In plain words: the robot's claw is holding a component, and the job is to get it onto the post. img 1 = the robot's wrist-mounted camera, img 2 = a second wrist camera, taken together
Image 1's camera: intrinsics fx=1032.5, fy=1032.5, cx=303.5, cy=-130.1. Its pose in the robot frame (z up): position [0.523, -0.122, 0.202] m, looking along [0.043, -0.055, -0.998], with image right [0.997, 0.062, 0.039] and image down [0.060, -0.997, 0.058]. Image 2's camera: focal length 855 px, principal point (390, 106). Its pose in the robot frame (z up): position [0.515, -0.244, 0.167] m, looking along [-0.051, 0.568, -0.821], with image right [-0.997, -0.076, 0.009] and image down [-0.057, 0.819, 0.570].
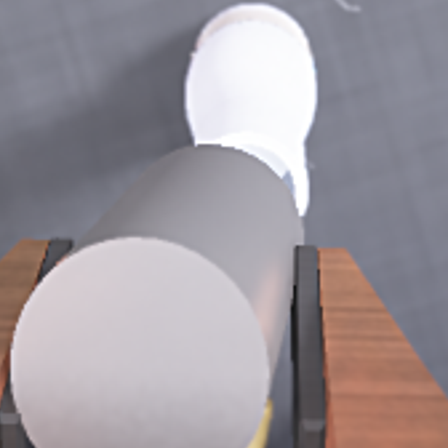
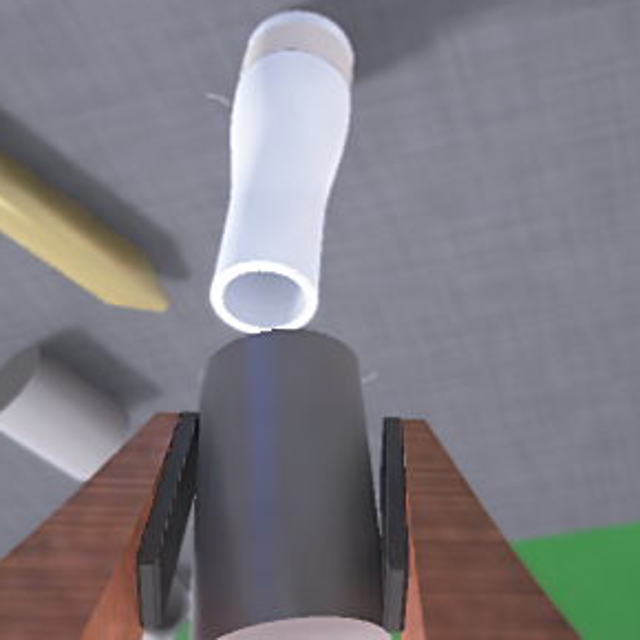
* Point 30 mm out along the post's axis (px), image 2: (229, 536)
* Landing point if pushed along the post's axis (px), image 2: (289, 299)
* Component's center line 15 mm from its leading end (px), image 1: (179, 296)
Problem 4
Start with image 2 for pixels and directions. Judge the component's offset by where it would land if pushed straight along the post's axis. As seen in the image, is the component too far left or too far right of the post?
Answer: Too far right
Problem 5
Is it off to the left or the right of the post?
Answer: right
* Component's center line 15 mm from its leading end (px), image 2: (286, 505)
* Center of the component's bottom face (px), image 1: (211, 237)
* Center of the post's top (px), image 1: (246, 193)
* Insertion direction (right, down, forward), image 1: [-0.04, -0.06, 1.00]
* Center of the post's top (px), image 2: (264, 300)
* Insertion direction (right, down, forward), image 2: [-0.01, -0.57, 0.82]
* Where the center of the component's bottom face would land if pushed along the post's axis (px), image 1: (216, 194)
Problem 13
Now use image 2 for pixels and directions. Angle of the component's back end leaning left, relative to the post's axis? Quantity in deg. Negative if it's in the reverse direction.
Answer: -8
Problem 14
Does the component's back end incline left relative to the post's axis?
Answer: No
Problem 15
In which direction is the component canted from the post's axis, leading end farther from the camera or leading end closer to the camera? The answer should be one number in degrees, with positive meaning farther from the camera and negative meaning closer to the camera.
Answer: -4
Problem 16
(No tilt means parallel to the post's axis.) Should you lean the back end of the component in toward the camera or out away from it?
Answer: toward
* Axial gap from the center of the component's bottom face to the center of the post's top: 11.3 mm
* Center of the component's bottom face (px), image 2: (280, 374)
